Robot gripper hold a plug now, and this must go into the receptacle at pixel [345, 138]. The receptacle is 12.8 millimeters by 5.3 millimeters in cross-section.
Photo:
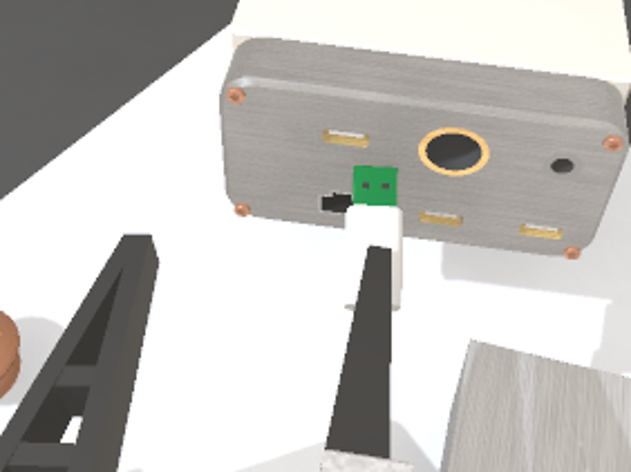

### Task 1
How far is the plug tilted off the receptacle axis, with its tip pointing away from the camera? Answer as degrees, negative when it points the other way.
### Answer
-19
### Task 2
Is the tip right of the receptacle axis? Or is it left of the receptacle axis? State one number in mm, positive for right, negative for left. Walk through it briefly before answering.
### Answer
Tip at [375, 168], receptacle at [345, 138]
Gap along the axis ≈ 4.9 mm
Pushed straight in, it lands at [377, 155]
Its miss has a component of 33.9 px right
Scale that way ≈ 3.61 px/mm
Offset = 33.9 / 3.61 = 9.4 mm
Answer: 9.4
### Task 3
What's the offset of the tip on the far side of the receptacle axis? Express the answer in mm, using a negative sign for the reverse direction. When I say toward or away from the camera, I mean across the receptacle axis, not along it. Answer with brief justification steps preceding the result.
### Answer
Tip at [375, 168], receptacle at [345, 138]
Gap along the axis ≈ 4.9 mm
Pushed straight in, it lands at [377, 155]
Its miss has a component of 12.0 px away from the camera
Scale that way ≈ 2.41 px/mm
Offset = 12.0 / 2.41 = 5.0 mm
Answer: 5.0
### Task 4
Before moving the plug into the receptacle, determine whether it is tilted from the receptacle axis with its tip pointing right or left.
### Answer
left
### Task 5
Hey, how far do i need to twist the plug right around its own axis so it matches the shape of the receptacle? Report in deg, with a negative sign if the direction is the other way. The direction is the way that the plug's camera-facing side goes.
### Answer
-3
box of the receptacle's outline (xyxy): [322, 128, 369, 147]
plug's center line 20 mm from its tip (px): [373, 239]
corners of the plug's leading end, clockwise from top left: [354, 164], [397, 167], [395, 173], [352, 170]
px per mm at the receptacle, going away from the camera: 2.4
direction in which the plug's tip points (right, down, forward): [0.02, -0.88, 0.47]
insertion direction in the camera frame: [0.11, -0.67, 0.73]
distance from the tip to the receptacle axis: 10.6 mm
